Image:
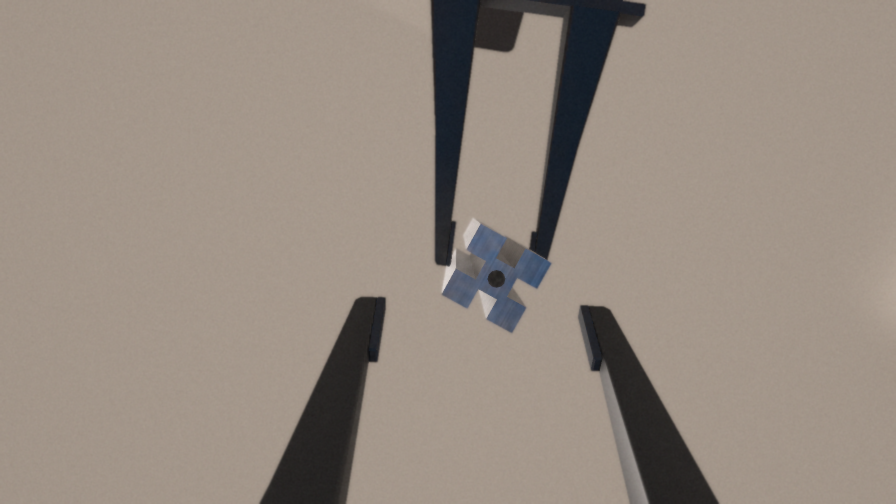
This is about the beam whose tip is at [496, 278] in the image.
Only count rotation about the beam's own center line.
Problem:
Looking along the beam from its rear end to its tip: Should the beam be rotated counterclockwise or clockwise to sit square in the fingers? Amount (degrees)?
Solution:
Clockwise, 21 degrees

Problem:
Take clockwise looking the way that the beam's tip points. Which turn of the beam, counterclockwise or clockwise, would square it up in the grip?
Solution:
Clockwise

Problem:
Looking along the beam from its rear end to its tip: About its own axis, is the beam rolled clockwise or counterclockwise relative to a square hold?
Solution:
Counterclockwise
